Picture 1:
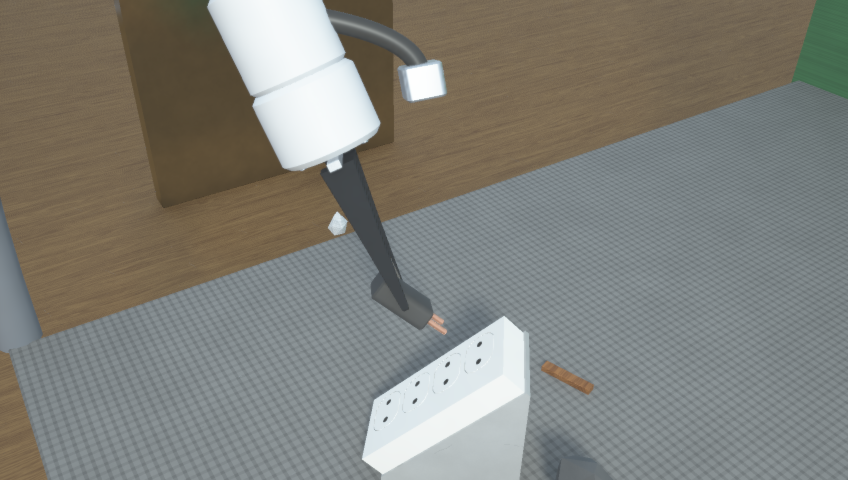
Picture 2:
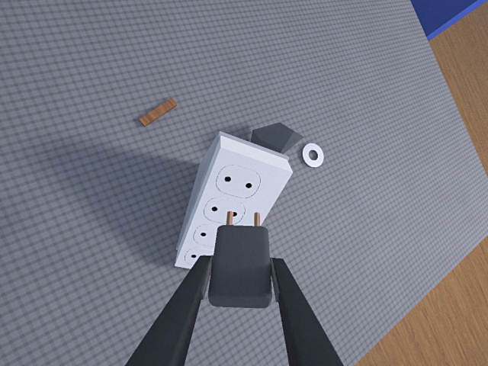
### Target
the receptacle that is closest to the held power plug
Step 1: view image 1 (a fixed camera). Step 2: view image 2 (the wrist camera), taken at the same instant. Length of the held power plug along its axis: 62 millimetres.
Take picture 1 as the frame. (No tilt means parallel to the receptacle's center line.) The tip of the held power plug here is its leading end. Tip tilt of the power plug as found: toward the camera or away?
As found, the tip is tilted 7° toward the camera.

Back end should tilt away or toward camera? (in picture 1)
toward

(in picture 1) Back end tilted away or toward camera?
away

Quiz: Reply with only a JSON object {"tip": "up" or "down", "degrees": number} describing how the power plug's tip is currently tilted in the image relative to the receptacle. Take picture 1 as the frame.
{"tip": "up", "degrees": 6}

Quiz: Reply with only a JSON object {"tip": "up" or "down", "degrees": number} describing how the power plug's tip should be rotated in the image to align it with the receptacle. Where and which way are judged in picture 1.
{"tip": "down", "degrees": 6}

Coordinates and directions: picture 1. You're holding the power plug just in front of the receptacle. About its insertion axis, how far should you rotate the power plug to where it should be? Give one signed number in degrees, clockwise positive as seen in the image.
+21°

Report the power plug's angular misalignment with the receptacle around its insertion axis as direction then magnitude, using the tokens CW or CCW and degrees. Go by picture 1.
CCW 21

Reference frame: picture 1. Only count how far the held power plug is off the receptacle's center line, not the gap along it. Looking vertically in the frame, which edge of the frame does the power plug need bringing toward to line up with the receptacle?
The top edge

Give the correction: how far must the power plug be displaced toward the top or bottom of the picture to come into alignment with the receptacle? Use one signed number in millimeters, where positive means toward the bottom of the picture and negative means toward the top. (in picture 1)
-2.6 mm
